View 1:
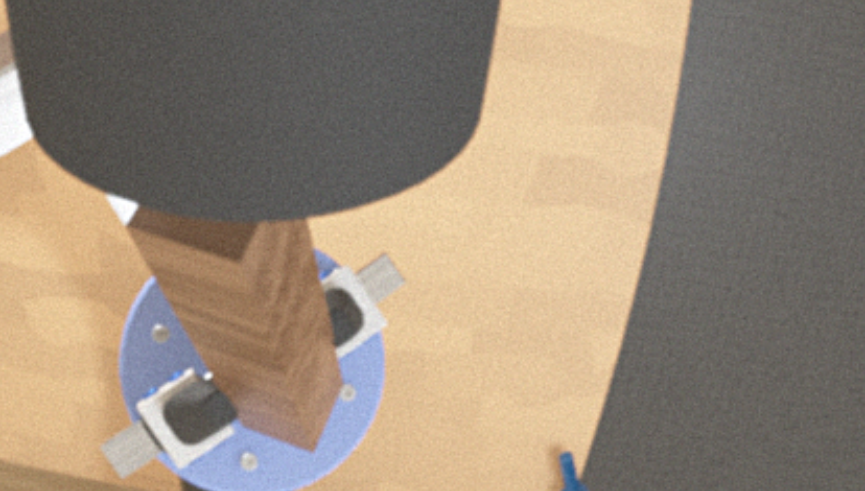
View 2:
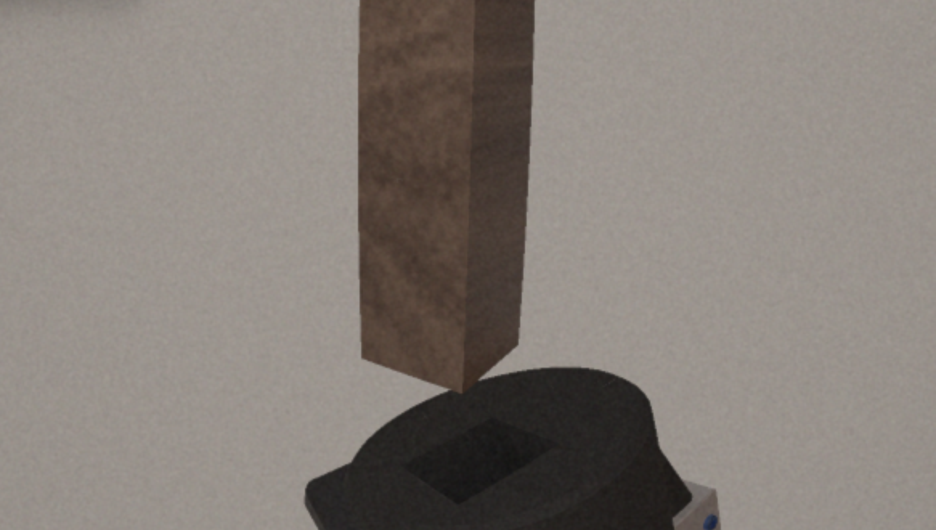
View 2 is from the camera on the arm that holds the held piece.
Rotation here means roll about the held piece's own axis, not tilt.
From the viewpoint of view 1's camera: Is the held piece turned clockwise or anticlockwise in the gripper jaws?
anticlockwise

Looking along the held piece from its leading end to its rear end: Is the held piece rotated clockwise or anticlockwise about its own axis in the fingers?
anticlockwise

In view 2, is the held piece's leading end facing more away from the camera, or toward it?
away

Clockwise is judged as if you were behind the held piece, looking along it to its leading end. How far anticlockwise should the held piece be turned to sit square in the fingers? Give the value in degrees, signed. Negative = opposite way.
32

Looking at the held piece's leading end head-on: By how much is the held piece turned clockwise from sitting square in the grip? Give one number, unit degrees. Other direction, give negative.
-32
